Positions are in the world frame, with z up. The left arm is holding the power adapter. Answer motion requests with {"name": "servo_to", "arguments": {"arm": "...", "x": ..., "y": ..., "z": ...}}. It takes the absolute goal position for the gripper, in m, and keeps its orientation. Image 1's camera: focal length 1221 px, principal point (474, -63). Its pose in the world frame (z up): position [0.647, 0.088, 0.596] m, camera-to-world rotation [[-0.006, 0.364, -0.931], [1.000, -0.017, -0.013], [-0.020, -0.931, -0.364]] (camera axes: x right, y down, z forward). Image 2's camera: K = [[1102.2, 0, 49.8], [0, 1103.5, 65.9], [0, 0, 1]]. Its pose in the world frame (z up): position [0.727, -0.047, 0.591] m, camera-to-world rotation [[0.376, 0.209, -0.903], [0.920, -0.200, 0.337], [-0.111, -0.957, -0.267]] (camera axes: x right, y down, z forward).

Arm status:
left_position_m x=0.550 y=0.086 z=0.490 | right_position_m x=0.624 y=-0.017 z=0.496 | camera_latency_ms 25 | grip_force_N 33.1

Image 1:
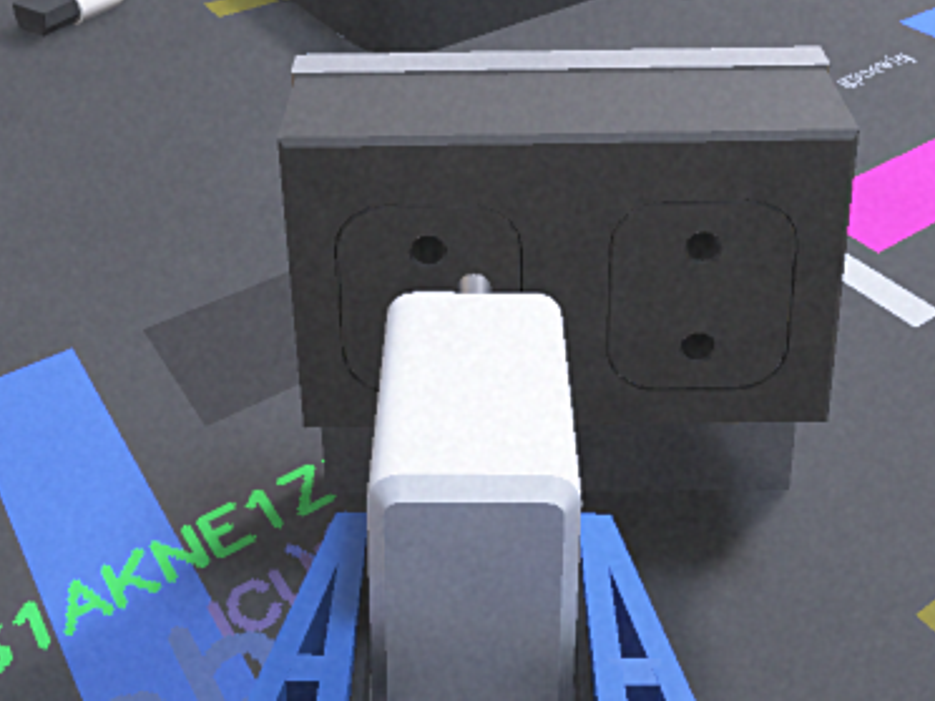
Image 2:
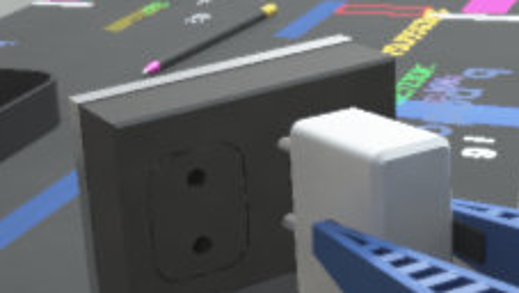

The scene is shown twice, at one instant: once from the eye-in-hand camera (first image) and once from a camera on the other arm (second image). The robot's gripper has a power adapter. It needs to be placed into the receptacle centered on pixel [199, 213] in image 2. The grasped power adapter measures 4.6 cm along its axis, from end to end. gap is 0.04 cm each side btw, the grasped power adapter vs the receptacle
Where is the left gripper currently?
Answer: x=0.550 y=0.086 z=0.490

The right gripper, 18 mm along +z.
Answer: {"name": "servo_to", "arguments": {"arm": "right", "x": 0.624, "y": -0.017, "z": 0.514}}
